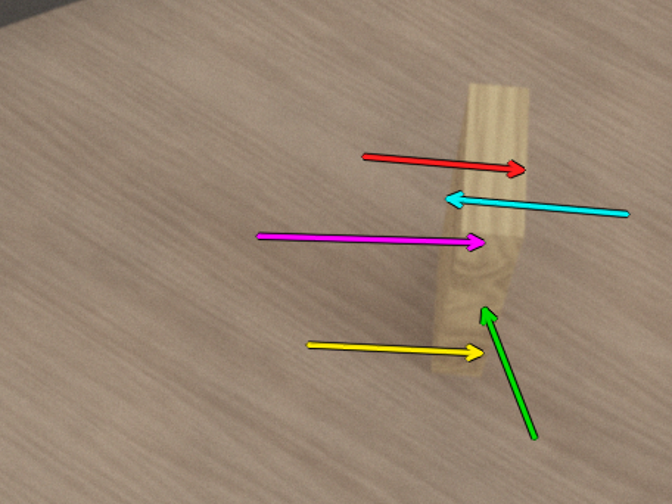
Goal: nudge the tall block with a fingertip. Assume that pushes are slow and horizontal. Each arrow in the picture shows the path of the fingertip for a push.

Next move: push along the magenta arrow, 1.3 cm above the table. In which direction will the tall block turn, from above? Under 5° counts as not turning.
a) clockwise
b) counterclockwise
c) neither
a
